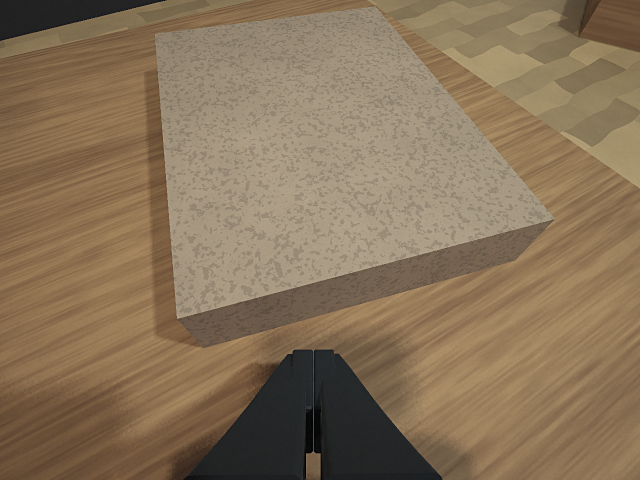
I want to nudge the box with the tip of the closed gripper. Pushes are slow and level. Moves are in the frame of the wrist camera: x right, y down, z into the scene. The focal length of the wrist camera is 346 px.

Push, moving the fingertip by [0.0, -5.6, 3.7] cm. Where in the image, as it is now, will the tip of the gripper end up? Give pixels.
[314, 219]

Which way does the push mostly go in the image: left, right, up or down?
up

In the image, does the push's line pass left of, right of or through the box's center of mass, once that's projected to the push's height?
Through it

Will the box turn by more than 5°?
No
